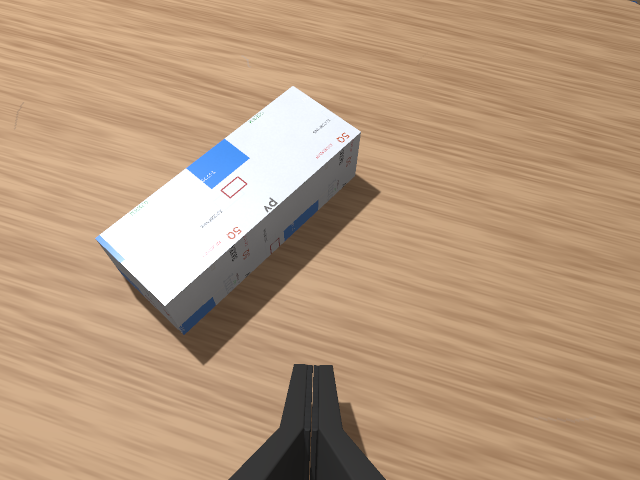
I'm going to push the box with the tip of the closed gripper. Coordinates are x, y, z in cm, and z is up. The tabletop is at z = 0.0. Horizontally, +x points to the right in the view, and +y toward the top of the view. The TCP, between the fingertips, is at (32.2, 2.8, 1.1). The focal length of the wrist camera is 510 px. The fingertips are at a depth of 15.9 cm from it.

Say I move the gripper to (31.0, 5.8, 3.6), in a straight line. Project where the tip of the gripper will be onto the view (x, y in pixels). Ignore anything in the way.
(273, 269)

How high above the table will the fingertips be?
3.6 cm

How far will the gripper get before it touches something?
All the way

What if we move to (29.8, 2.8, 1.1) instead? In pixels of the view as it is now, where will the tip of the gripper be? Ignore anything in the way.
(237, 390)
